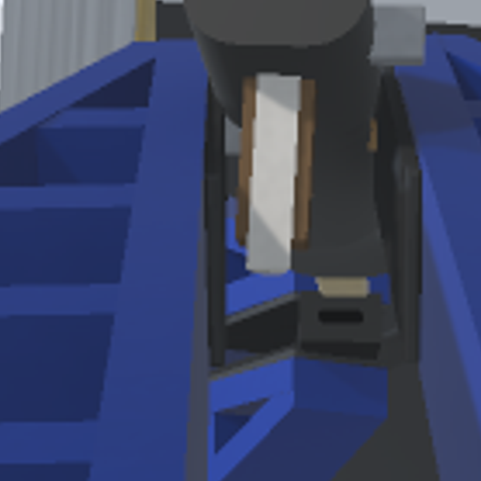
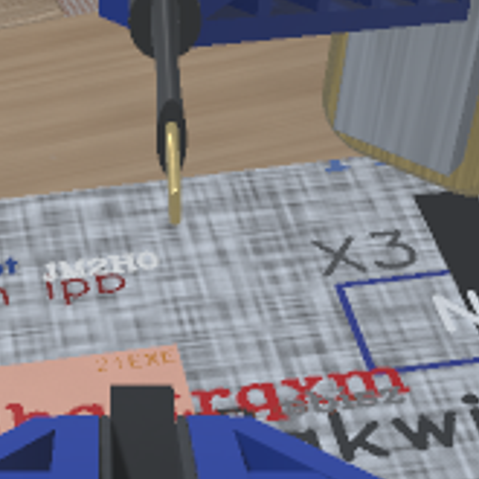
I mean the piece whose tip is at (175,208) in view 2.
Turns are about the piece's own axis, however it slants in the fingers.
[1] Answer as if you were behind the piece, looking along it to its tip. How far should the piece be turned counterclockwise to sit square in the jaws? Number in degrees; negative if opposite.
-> 4.6
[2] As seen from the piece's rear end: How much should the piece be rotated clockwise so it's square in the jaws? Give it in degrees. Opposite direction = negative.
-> -4.6
